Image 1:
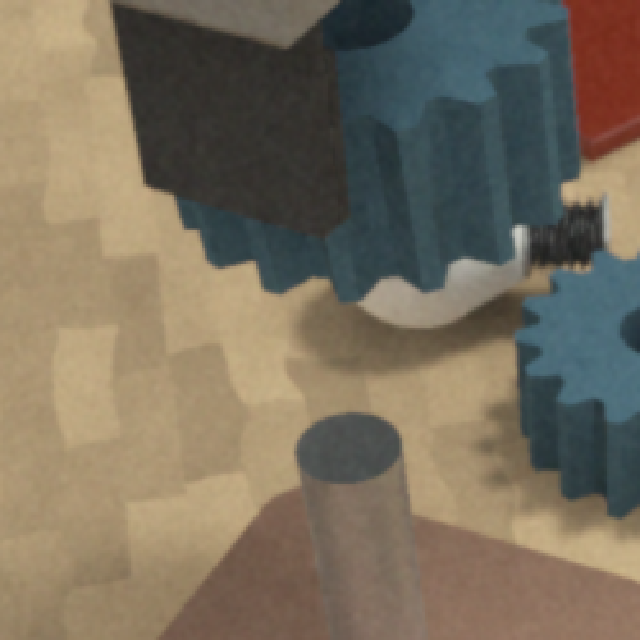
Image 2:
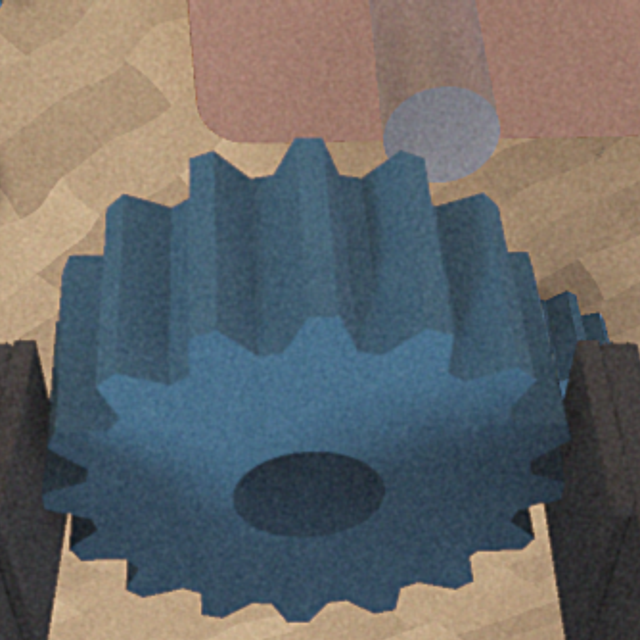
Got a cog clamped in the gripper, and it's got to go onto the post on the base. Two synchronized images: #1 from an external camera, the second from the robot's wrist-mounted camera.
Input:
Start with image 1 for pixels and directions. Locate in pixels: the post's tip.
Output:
(348, 447)

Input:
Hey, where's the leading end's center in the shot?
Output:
(380, 176)

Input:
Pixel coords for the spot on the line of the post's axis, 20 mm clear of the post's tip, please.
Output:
(326, 306)

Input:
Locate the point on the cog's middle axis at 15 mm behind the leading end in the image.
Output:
(357, 51)

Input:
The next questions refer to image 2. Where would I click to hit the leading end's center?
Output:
(297, 327)

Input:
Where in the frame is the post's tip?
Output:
(441, 136)

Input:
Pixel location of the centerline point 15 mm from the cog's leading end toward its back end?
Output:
(306, 459)

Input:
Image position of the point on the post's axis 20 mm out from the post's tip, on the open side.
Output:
(460, 269)

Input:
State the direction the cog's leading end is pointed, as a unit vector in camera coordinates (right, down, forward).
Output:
[-0.06, -0.81, 0.58]

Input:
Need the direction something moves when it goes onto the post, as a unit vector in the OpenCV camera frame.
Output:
[-0.02, -0.79, 0.62]

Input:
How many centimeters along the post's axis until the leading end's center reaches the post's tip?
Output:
2.61 cm

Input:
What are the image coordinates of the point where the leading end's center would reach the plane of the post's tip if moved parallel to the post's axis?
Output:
(292, 147)

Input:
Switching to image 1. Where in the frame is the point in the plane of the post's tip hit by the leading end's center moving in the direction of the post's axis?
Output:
(403, 364)

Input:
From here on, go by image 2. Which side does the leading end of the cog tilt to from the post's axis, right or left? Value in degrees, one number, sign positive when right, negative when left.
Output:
-1

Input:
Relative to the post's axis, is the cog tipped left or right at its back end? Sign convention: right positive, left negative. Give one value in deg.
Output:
1

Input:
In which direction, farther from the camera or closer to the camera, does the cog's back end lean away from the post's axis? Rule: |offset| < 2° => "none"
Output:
Farther
